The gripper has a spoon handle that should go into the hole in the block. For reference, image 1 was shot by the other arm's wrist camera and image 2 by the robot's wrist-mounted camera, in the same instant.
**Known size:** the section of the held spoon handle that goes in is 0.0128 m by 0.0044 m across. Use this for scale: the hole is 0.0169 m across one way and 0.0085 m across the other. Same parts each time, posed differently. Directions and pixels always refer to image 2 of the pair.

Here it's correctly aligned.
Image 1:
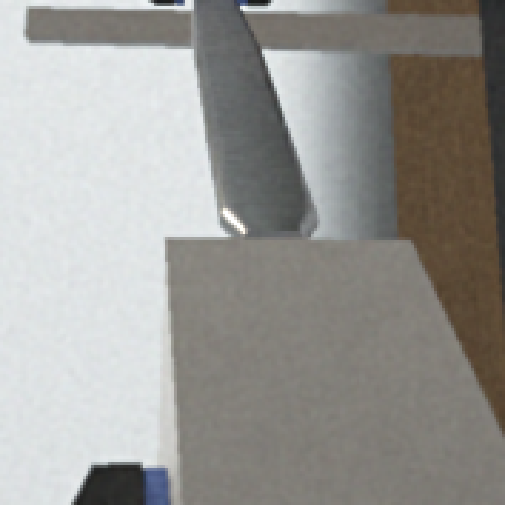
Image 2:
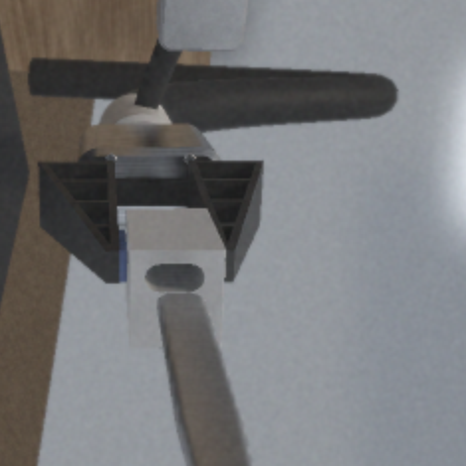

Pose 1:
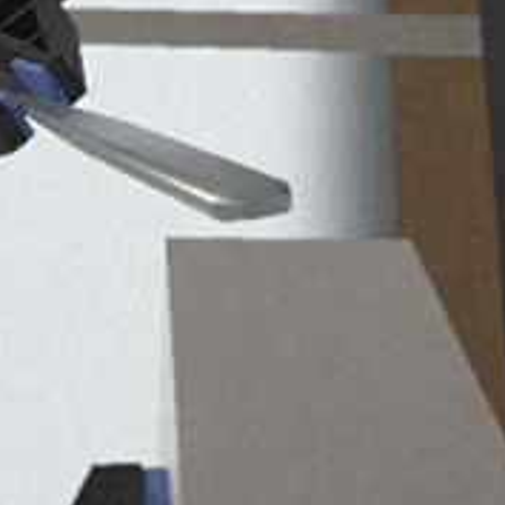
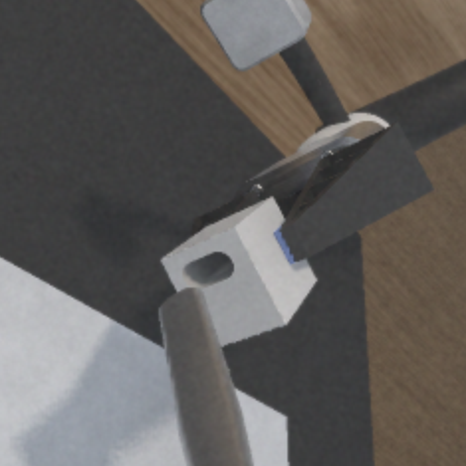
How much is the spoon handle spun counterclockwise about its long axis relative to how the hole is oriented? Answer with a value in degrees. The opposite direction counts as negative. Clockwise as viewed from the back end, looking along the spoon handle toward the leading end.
-0.7
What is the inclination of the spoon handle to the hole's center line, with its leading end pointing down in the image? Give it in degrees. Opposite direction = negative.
-2.0
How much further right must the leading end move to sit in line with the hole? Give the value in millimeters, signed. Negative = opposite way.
0.2
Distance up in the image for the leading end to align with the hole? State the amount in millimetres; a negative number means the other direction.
0.6
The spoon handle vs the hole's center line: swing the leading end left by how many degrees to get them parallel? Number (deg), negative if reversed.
-29.8
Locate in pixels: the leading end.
(179, 296)
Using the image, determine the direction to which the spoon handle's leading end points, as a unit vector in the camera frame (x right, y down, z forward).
[-0.02, -0.28, 0.96]

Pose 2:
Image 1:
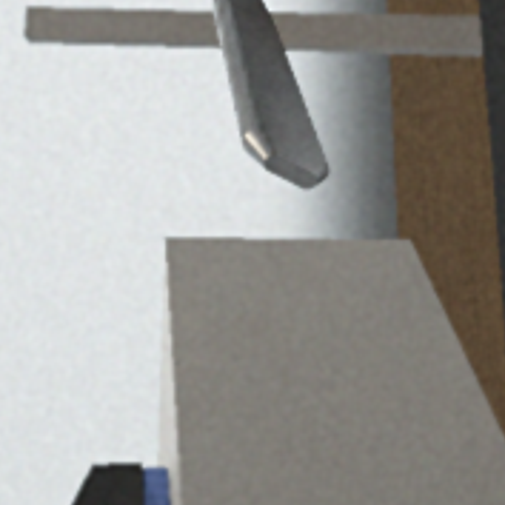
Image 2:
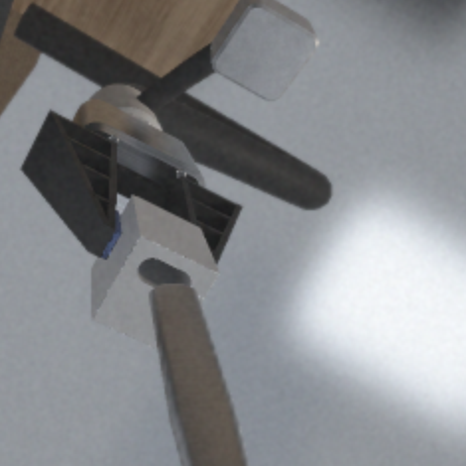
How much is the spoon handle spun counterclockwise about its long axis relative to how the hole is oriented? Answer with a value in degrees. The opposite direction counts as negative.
27.8
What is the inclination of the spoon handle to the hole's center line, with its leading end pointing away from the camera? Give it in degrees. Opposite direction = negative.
0.2
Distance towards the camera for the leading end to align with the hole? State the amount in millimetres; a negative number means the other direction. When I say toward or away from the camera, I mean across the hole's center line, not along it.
-5.8
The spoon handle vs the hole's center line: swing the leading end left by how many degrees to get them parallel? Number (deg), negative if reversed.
0.2
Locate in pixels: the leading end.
(171, 288)
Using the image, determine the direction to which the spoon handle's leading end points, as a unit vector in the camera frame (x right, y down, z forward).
[-0.03, -0.30, 0.95]
